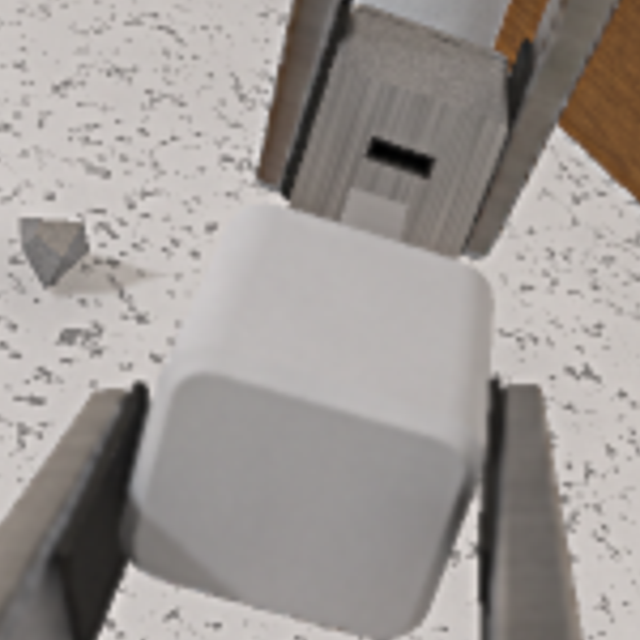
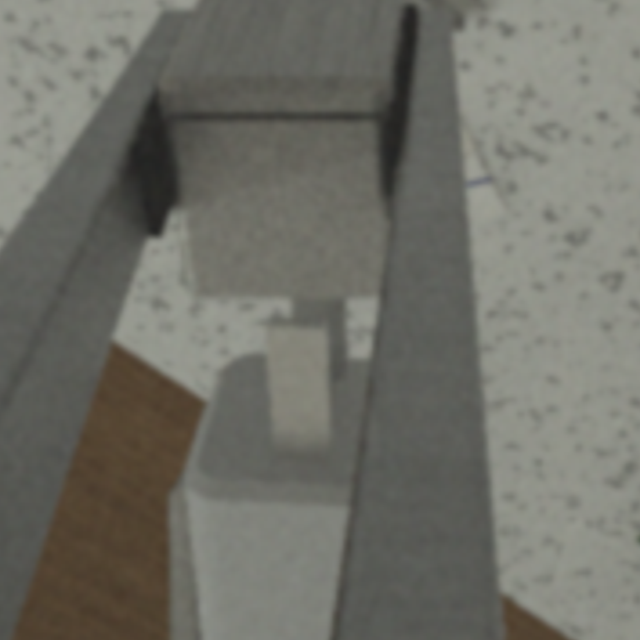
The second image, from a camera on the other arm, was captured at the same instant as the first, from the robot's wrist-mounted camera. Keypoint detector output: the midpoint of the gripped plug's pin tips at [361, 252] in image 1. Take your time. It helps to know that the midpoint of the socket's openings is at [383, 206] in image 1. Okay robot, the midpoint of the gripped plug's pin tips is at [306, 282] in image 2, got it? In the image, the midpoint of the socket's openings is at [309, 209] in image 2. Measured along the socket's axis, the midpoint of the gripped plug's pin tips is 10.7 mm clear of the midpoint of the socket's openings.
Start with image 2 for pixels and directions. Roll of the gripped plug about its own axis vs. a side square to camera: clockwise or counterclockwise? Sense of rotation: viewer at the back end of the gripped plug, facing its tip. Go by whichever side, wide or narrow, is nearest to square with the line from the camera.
counterclockwise
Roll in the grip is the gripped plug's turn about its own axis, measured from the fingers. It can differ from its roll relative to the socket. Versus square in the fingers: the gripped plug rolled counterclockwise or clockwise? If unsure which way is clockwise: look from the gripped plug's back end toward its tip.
clockwise
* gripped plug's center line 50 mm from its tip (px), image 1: [296, 507]
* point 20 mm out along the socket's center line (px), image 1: [367, 287]
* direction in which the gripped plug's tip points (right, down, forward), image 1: [0.03, -0.48, 0.87]
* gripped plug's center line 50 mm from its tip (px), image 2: [324, 608]
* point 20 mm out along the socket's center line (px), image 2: [321, 355]
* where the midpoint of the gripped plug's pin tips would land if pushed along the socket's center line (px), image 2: [299, 202]
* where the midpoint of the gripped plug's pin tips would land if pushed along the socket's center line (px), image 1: [369, 211]
